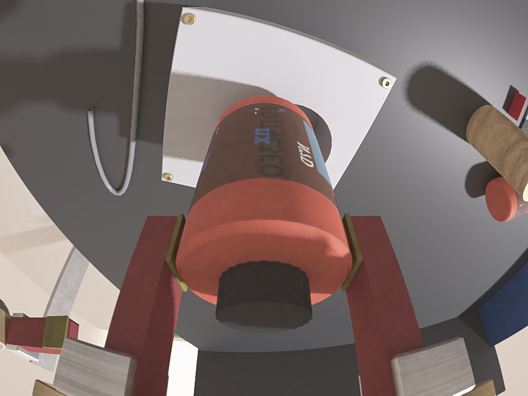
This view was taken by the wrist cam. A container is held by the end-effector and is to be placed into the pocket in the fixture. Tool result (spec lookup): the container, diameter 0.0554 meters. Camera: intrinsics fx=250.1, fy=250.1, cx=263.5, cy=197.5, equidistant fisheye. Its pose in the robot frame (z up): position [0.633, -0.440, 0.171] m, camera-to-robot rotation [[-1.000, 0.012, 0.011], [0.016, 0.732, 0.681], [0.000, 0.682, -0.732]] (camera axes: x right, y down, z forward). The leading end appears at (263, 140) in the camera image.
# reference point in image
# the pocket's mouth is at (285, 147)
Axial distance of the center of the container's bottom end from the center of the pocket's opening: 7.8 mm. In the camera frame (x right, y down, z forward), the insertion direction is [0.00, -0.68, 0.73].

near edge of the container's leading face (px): (259, 97)
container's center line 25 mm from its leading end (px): (263, 166)
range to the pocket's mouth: 15.2 cm
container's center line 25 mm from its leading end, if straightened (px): (263, 166)
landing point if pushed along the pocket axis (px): (263, 134)

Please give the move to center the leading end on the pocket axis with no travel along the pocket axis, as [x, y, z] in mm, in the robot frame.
[-13.0, 9.2, 0.0]

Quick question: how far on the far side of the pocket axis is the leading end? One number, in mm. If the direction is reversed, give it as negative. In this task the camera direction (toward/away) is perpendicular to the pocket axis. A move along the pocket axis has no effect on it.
-10

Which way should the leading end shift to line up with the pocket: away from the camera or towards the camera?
away

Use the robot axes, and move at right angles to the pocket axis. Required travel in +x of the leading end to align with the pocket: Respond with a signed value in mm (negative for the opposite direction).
-13

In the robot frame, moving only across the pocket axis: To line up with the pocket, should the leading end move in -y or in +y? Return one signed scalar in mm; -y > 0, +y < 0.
-9

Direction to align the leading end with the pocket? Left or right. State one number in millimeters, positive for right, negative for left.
+12

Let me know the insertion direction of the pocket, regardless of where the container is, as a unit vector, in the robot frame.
[0.00, 0.00, -1.00]

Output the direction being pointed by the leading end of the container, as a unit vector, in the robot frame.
[0.00, 0.00, -1.00]
